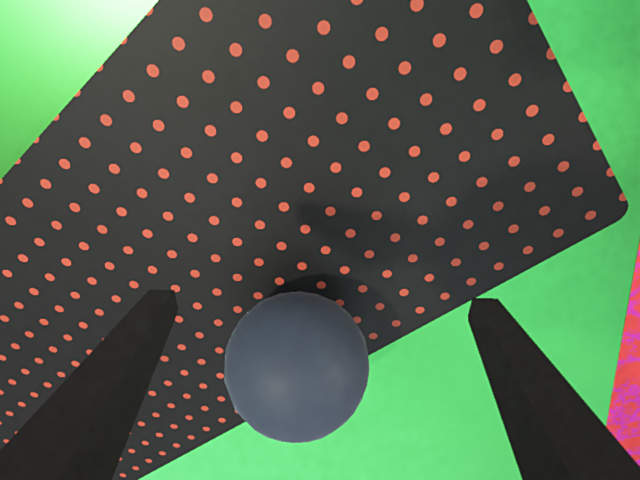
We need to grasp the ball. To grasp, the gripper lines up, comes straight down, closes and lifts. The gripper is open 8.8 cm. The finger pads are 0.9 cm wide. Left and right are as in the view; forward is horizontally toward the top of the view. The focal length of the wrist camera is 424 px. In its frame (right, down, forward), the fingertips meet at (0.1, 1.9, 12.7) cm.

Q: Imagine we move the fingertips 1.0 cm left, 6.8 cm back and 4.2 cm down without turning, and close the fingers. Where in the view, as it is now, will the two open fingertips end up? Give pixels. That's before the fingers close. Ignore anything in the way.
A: (209, 353) and (397, 358)

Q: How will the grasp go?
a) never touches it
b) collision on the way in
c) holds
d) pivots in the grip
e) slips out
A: c
